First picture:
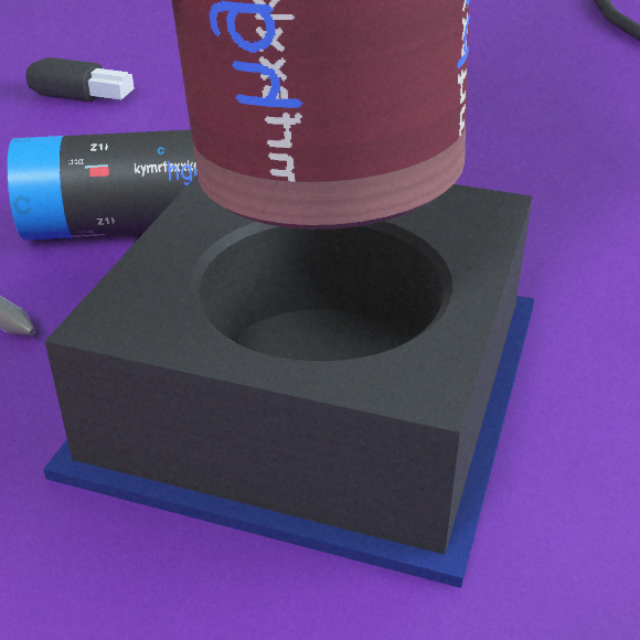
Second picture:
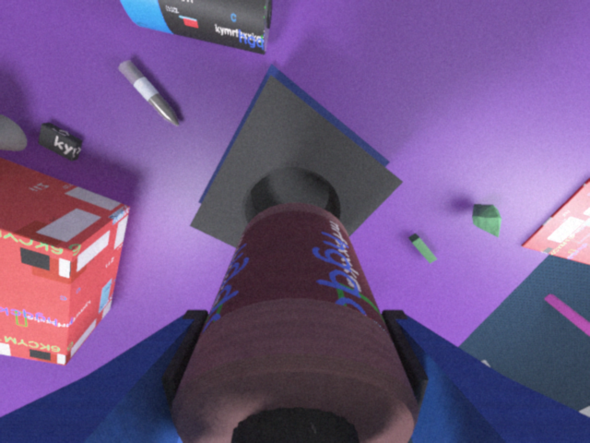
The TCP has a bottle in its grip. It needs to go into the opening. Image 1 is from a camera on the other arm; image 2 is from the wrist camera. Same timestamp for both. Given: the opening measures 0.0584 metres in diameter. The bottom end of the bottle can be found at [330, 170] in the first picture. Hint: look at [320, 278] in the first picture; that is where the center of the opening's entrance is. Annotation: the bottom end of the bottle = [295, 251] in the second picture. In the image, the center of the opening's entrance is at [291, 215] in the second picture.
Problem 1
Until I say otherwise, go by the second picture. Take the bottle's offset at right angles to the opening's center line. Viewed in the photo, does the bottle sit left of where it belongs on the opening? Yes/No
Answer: No

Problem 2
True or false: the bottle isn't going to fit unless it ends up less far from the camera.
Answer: True

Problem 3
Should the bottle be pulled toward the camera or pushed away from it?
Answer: pulled

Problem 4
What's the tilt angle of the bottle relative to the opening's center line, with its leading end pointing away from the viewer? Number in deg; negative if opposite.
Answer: 4

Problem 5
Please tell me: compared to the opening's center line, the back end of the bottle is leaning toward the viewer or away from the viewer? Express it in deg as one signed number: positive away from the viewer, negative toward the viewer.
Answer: -4
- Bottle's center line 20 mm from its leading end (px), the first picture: [325, 79]
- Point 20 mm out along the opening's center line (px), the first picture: [320, 204]
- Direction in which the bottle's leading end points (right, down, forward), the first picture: [0.06, 0.82, 0.57]
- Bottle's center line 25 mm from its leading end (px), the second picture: [295, 286]
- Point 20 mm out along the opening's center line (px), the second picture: [292, 233]
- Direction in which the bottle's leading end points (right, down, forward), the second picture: [0.00, -0.46, 0.89]
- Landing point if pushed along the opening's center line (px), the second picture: [293, 221]
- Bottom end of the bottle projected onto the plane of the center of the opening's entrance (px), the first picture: [330, 287]
